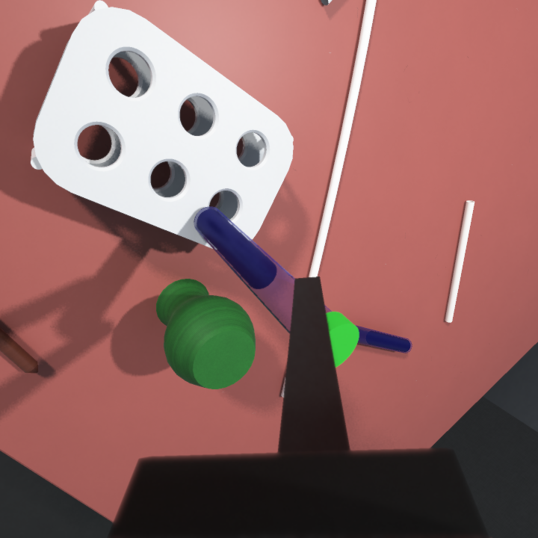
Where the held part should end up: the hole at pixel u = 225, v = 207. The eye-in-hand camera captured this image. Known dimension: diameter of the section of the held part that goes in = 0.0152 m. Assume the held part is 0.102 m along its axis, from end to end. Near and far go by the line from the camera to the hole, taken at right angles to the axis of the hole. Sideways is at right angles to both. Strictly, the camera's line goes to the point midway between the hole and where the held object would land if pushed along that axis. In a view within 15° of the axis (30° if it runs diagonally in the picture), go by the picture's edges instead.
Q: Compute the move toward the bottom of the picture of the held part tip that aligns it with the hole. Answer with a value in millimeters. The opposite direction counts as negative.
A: -10.1

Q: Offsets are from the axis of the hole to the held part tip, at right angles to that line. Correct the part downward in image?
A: No

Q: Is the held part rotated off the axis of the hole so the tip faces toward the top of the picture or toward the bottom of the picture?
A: up

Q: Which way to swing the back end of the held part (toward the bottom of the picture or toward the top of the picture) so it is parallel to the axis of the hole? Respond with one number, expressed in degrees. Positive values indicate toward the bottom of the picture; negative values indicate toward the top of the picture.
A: -6

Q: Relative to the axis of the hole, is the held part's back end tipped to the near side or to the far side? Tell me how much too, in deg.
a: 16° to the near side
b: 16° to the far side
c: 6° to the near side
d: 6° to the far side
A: d

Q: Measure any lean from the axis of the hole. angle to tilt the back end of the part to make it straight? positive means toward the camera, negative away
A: +6°

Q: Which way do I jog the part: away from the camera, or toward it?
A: away
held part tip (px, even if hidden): [207, 220]
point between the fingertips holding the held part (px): [311, 315]
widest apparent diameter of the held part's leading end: 27 px
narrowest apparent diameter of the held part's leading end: 23 px
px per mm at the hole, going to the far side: 1.8
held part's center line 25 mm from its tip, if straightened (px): [227, 233]
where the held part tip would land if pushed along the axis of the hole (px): [206, 219]
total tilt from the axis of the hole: 9°
